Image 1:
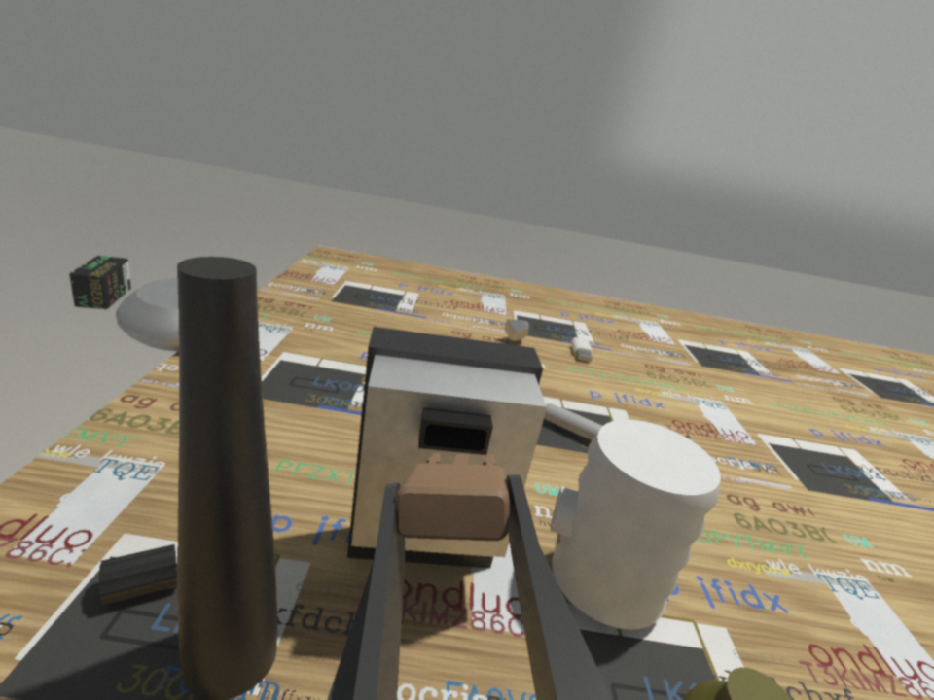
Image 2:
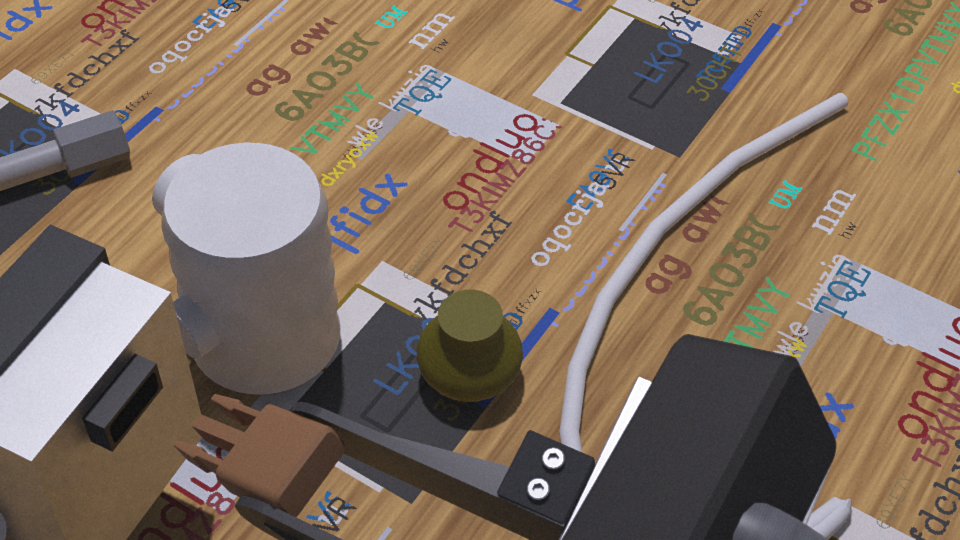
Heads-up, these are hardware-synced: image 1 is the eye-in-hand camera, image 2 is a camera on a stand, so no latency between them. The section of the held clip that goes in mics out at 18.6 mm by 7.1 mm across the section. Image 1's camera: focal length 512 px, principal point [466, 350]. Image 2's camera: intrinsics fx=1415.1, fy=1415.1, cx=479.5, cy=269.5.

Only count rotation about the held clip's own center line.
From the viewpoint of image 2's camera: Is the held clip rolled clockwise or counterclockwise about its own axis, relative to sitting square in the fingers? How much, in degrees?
Clockwise, 5 degrees
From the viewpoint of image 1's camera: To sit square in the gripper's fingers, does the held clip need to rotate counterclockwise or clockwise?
Counterclockwise
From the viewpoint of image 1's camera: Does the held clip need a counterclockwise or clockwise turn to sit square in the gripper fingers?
Counterclockwise
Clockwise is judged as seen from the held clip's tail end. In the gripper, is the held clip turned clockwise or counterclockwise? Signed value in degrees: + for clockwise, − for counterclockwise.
5
